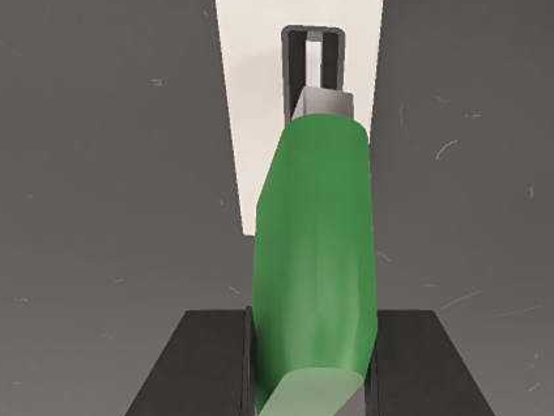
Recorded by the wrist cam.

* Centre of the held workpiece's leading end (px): [308, 140]
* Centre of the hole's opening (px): [312, 92]
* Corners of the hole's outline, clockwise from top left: [287, 29], [339, 32], [334, 145], [290, 142]
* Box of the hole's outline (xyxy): [287, 29, 339, 145]
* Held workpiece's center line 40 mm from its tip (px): [307, 375]
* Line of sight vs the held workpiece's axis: 52.8°
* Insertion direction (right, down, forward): [0.08, -0.81, 0.58]
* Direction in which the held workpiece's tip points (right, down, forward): [0.00, -0.86, 0.52]
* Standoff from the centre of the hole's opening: 11.1 mm
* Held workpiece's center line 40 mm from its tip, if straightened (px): [284, 365]
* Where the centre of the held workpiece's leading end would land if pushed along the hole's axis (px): [313, 92]
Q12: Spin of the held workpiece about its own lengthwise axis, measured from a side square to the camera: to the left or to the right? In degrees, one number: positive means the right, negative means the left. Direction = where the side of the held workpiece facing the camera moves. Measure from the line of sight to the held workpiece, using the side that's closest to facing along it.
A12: 13.8
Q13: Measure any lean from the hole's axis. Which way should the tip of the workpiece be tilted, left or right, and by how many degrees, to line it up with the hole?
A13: Right, 4.8 degrees
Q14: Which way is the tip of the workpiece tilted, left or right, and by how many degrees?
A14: Left, 4.8 degrees
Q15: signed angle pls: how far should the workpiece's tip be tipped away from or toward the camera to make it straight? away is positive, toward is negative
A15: +4.1°
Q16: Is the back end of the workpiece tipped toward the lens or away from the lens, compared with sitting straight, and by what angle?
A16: Away from the lens, 4.1°
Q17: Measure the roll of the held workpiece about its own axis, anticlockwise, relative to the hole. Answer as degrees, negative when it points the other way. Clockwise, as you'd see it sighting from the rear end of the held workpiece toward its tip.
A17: -14.0
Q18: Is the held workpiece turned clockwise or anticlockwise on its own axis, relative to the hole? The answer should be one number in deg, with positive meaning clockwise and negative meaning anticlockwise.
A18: 14.0
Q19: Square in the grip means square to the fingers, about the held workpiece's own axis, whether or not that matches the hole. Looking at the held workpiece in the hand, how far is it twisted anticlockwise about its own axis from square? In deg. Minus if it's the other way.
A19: -14.0
